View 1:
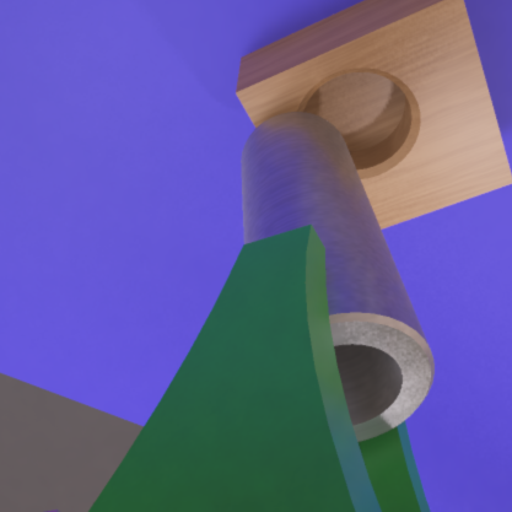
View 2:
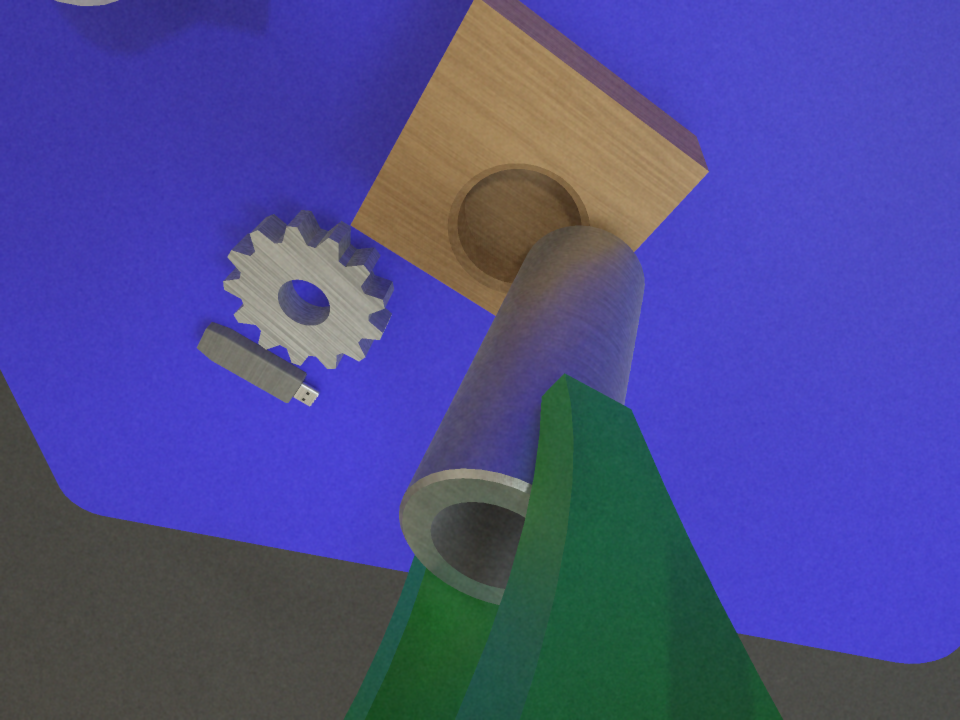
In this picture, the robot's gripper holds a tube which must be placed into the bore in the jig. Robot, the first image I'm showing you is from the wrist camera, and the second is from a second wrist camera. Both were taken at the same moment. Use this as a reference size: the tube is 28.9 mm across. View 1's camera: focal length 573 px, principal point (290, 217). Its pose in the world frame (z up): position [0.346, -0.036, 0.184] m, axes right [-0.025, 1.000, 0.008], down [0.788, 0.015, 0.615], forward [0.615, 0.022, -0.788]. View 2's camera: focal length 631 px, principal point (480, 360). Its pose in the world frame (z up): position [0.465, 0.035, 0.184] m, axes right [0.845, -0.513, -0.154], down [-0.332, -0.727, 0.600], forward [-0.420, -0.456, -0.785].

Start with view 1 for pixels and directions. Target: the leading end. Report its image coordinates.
(294, 162)
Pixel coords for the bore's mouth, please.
(357, 127)
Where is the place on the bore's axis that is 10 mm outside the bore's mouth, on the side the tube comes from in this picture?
(361, 147)
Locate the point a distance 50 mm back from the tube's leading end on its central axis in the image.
(319, 276)
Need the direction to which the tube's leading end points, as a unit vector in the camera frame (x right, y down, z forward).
[-0.09, -0.53, 0.85]
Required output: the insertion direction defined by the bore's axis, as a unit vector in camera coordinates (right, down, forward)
[-0.01, -0.62, 0.79]
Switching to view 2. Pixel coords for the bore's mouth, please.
(517, 233)
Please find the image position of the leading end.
(581, 282)
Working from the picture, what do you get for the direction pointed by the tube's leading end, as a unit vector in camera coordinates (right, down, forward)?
[0.29, -0.57, 0.77]
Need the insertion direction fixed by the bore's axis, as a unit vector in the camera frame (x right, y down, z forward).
[0.15, -0.60, 0.78]
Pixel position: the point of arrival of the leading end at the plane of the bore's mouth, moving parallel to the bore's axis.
(582, 274)
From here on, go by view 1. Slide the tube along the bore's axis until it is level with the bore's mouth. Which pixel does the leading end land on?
(294, 154)
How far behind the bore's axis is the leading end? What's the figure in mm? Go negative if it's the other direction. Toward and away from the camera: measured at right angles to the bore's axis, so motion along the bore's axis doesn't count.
6.0
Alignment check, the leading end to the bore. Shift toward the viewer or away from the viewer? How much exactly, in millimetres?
Toward, 6.0 mm
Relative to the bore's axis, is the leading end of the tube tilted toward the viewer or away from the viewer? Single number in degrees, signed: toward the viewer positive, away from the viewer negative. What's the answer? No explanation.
-5.5
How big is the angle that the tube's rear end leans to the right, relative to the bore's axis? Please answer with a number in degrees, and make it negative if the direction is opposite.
5.5
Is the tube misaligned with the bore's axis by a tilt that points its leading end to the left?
Yes
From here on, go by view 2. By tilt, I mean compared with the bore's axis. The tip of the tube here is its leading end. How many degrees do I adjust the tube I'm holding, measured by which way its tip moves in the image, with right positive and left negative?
-7.8°
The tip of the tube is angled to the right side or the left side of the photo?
It is angled to the right side.
